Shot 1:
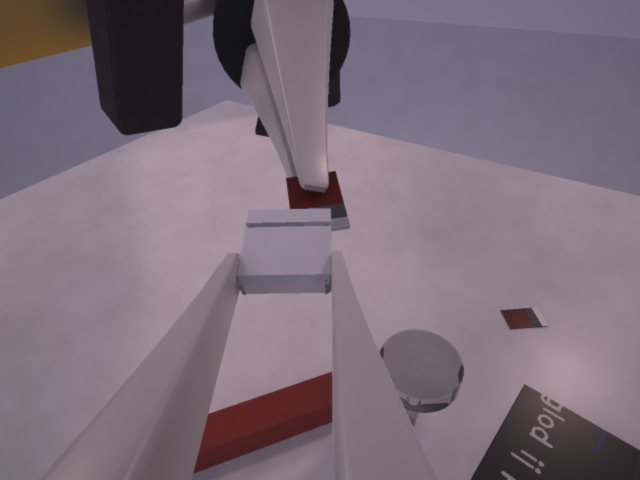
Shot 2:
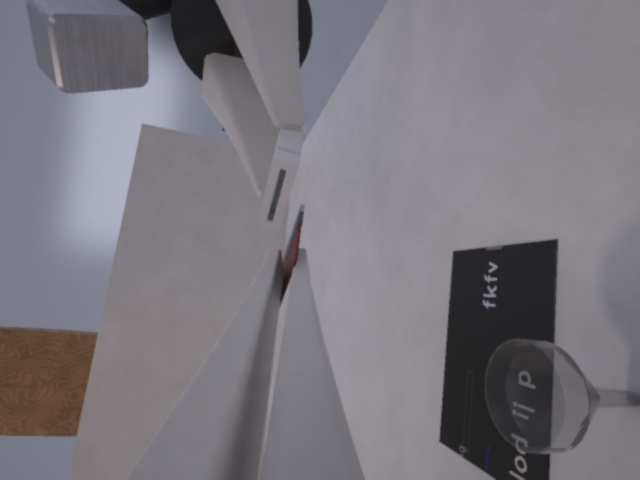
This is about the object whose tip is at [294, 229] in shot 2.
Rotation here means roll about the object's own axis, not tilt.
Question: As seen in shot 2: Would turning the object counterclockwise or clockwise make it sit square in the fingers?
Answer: Counterclockwise
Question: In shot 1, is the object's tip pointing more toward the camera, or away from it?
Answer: Toward
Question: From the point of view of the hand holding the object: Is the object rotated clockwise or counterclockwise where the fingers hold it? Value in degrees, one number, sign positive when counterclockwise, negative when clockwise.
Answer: -22
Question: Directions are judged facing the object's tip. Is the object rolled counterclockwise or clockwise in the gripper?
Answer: Counterclockwise
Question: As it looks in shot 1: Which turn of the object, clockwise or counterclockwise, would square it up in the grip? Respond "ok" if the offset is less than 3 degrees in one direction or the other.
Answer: Clockwise
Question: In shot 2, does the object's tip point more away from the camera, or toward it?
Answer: Away
